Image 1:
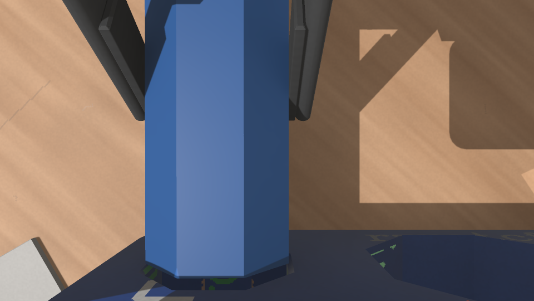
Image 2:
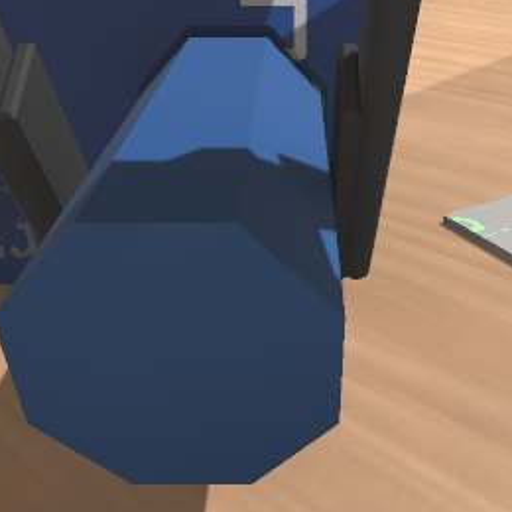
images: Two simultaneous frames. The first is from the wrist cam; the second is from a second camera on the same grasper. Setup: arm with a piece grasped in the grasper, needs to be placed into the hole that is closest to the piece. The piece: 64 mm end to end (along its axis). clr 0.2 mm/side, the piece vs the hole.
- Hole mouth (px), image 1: (220, 262)
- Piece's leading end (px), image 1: (220, 254)
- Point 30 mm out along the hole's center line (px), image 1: (220, 122)
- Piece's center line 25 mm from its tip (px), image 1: (220, 138)
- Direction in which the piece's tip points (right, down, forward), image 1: [0.00, 1.00, 0.01]
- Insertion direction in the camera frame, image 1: [0.00, 1.00, 0.01]
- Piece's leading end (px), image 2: (233, 129)
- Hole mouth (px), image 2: (234, 126)
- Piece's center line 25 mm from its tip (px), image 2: (219, 191)
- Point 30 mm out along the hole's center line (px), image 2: (217, 200)
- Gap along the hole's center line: 1.5 mm
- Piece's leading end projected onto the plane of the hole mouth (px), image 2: (234, 126)
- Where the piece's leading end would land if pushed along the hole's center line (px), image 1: (220, 261)
